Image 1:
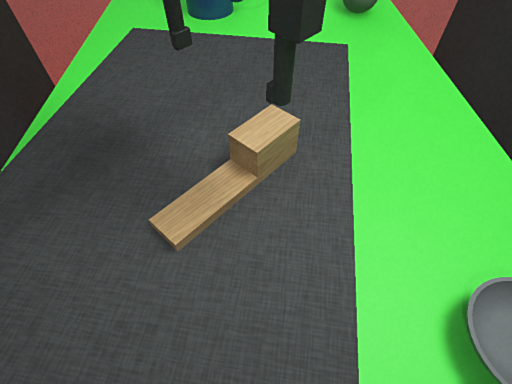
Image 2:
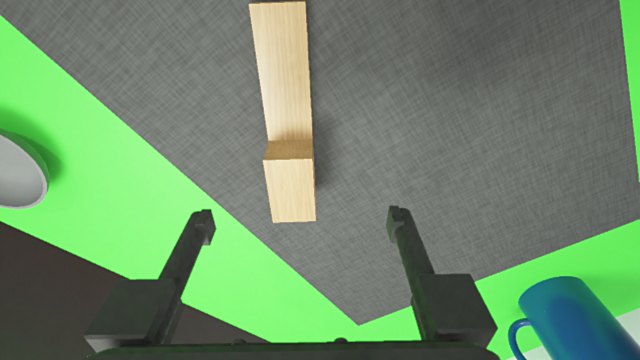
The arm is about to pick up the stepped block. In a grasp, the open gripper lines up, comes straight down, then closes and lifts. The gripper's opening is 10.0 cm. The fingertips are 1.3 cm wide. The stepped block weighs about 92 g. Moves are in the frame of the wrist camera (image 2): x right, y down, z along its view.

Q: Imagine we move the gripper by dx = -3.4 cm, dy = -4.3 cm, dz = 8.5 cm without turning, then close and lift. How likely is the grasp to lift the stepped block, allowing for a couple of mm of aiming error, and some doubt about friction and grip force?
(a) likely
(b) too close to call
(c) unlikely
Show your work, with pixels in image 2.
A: Open fingertips: [209, 155] and [325, 154]
Their height above the table: 1.9 cm
Way in: clear.
The fingers overlap it by 2.6 cm from their tips.
Width at the pads: 3.7 cm
Once gripped, the pads press on it head-on.
Weight: about 92 g
Center of mass: [290, 152], 0.2 cm horizontally from the middle of where it's gripped
The pads can hold that.
Answer: a

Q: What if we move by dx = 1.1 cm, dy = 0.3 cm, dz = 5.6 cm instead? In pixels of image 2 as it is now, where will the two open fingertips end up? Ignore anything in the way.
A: [254, 213] and [385, 211]

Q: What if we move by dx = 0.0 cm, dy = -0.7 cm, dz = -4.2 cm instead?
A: [181, 214] and [408, 210]
